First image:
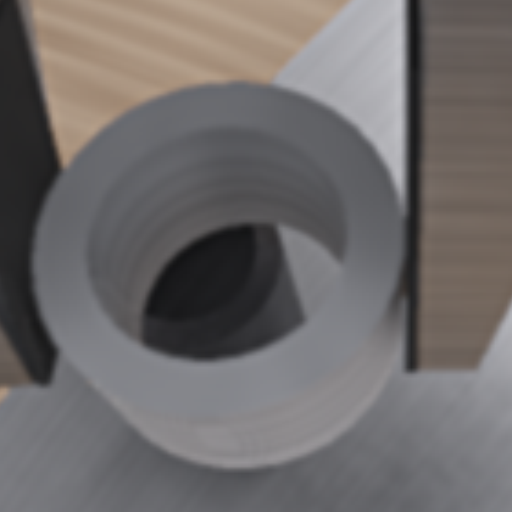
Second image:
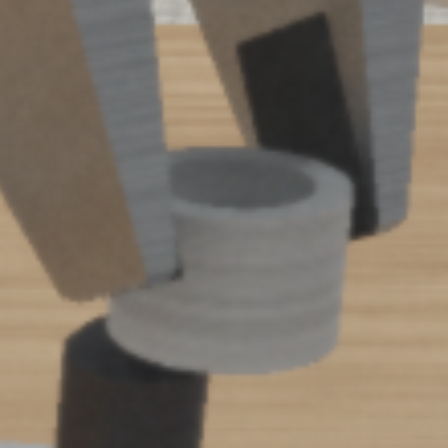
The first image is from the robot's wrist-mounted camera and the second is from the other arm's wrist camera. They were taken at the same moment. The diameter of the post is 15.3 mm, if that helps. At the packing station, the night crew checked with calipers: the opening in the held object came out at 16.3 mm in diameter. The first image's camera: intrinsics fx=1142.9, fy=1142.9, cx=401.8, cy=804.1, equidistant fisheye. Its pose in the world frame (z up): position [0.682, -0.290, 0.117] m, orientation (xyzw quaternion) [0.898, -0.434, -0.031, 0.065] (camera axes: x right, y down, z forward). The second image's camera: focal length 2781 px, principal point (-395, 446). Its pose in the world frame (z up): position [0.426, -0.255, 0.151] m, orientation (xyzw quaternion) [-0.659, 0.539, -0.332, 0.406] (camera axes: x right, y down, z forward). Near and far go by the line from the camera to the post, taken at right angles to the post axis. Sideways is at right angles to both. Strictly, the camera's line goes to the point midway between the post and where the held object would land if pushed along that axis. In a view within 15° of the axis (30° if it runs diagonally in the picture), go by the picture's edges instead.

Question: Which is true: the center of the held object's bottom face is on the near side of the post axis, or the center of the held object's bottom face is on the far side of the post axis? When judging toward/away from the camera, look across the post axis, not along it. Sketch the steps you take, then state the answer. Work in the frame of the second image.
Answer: The second image: bottom at (221, 332), post at (138, 335)
The first image: bottom at (247, 319), post at (182, 251)
Let g be the gap along the axis, d the offset away from the second image's camera, and s the offset to the right in the second image
s ≈ 8.4 mm
In the second image it looks 1.0 mm out along the axis: 0.91 g + 0.41 d - 0.01 s = 1.0
In the first image it looks 1.6 mm across the axis (right is positive): 0.93 d + 0.36 s = 1.6
Solving: g = 1.9 mm, d = -1.5 mm
Answer: near side
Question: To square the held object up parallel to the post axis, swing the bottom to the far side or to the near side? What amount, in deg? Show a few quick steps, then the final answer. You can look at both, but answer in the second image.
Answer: Bottom at (221, 332)
10 mm back along its center line: (228, 240)
If it were straight, that would be at (231, 242)
The difference has a component of 1.5 px to the far side
At about 3.7 px/mm, that's 1.5 / 3.7 = 0.4 mm
Its upper end leans asin(0.4 / 10) = 2° that way, so its bottom points to the near side
Answer: far side, 2°
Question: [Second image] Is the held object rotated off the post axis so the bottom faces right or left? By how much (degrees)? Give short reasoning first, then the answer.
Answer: Bottom at (221, 332)
10 mm back along its center line: (228, 240)
If it were straight, that would be at (231, 242)
The difference has a component of 2.5 px left
At about 10.11 px/mm, that's 2.5 / 10.11 = 0.2 mm
Its upper end leans asin(0.2 / 10) = 1° that way, so its bottom points right
Answer: right, 1°
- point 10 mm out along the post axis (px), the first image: (156, 206)
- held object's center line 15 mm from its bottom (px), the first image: (217, 246)
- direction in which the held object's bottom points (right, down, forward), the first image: [-0.01, -0.10, 1.00]
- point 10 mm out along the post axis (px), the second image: (146, 246)
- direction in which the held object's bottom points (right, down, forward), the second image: [0.02, 0.91, 0.41]
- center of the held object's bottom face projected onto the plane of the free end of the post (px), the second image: (219, 348)
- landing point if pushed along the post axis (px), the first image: (250, 326)
